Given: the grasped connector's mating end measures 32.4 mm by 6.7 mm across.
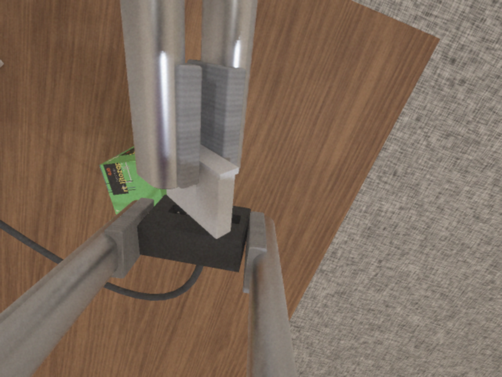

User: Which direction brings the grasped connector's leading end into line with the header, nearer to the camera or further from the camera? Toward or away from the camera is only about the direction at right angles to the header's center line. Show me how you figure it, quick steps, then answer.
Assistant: Leading end at (196, 212), header at (205, 214)
Gap along the axis ≈ 12.0 mm
Pushed straight in, it lands at (196, 237)
Its miss has a component of 23.1 px nearer to the camera
Scale that way ≈ 1.38 px/mm
Offset = 23.1 / 1.38 = 16.7 mm
Answer: further

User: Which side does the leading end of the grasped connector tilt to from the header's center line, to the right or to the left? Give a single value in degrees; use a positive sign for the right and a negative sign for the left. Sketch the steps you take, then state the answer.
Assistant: Leading end at (196, 212)
10 mm back along its center line: (196, 190)
If it were straight, that would be at (196, 188)
The difference has a component of 0.6 px to the left
At about 2.83 px/mm, that's 0.6 / 2.83 = 0.2 mm
Its tail end leans asin(0.2 / 10) = 1° that way, so its leading end points to the right
Answer: +1

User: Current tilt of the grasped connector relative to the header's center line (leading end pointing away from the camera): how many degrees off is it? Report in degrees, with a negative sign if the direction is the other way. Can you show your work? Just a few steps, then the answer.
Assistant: Leading end at (196, 212)
10 mm back along its center line: (196, 190)
If it were straight, that would be at (196, 188)
The difference has a component of 1.3 px nearer to the camera
At about 1.33 px/mm, that's 1.3 / 1.33 = 1.0 mm
Its tail end leans asin(1.0 / 10) = 6° that way, so its leading end points further from the camera
Answer: +6

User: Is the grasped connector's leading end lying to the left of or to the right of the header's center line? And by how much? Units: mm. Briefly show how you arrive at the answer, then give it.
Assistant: Leading end at (196, 212), header at (205, 214)
Gap along the axis ≈ 12.0 mm
Pushed straight in, it lands at (196, 237)
Its miss has a component of 8.2 px to the left
Scale that way ≈ 2.37 px/mm
Offset = 8.2 / 2.37 = 3.5 mm
Answer: 3.5 mm left

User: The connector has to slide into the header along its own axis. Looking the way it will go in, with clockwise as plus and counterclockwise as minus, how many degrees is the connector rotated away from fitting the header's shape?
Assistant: +37°

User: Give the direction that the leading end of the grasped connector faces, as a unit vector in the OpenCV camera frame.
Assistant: [-0.10, 0.83, 0.55]
